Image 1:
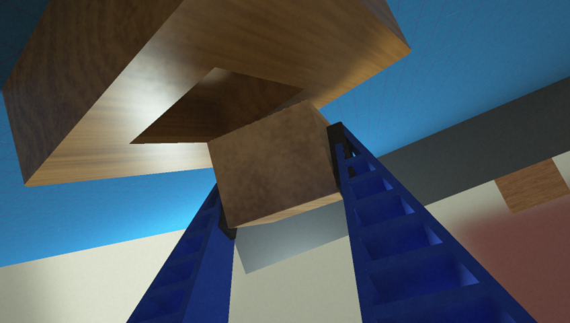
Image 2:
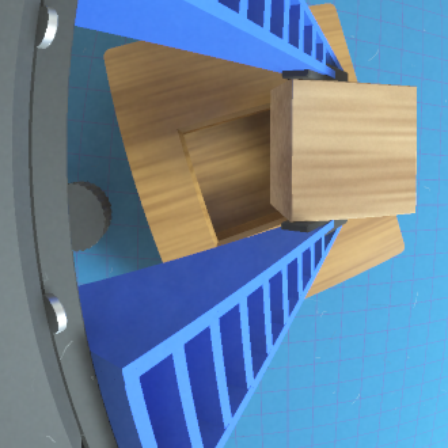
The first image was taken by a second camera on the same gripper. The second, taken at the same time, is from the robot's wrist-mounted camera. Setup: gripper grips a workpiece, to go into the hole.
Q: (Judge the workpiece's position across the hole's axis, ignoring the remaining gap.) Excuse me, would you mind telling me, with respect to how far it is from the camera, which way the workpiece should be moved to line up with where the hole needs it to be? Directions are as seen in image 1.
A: Nearer the camera
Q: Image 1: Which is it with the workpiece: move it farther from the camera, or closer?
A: Move it closer to the camera, 23 mm.
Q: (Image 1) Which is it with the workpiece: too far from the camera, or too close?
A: Too far from the camera, 23 mm.
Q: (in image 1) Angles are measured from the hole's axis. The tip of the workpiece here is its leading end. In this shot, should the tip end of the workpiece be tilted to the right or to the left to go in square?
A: It should be tilted to the left.
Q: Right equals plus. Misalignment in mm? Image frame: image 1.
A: 18 mm
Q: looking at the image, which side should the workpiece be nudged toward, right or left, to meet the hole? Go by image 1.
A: left
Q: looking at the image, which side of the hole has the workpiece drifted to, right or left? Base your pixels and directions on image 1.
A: right
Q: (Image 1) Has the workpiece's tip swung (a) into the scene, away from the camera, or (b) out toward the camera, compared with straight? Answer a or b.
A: a
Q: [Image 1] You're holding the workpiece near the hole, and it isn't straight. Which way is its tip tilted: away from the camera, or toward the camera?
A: away
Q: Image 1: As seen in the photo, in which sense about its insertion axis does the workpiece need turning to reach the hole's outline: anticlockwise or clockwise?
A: anticlockwise
